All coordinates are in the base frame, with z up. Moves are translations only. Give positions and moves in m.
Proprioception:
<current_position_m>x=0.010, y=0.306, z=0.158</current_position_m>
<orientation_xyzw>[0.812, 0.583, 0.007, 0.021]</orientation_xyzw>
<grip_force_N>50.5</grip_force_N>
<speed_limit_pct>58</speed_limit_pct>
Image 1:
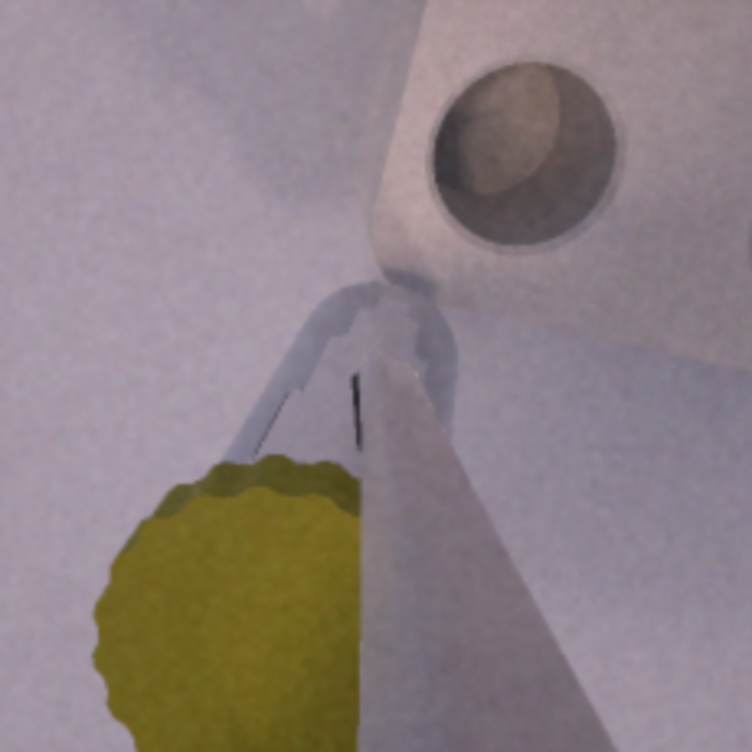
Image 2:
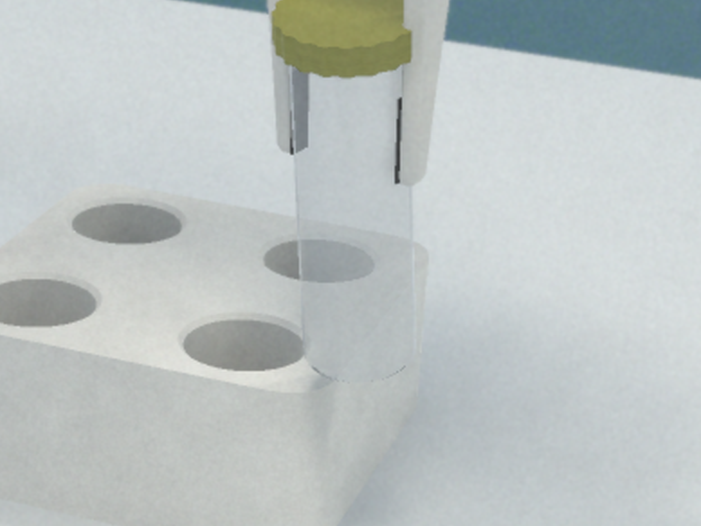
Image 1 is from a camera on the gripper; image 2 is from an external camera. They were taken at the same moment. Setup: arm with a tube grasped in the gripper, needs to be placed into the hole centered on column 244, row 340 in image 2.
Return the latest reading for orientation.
[0.812, 0.583, 0.007, 0.021]

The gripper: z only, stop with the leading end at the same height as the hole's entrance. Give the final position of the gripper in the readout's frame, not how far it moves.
x=0.010, y=0.306, z=0.146

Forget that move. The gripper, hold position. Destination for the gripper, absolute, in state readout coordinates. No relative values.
x=0.010, y=0.306, z=0.158
